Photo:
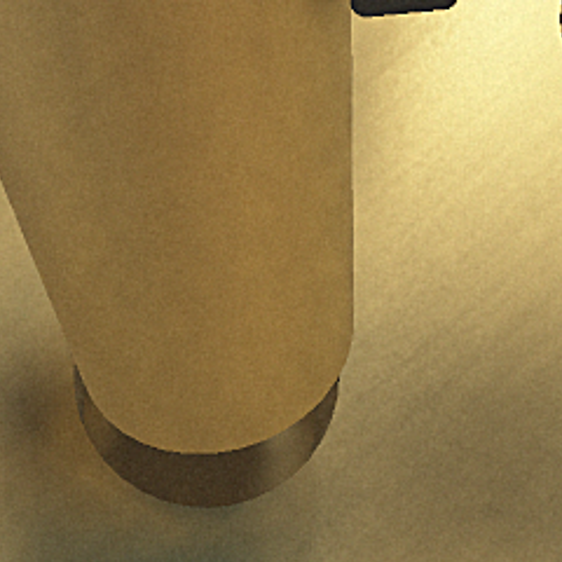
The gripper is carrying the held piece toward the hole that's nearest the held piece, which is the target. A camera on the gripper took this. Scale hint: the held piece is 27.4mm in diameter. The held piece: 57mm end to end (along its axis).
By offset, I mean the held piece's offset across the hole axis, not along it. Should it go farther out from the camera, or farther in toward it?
Farther in toward the camera, 1.2 mm.

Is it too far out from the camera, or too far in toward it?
Too far out from the camera, 1.2 mm.

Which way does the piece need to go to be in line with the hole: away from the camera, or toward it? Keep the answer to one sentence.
It needs to go toward the camera.

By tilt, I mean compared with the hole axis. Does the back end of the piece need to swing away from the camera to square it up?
No

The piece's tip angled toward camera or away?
toward

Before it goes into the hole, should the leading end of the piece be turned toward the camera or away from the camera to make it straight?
away

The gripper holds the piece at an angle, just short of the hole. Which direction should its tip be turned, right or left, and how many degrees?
Left, 13 degrees

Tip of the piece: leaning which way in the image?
Right
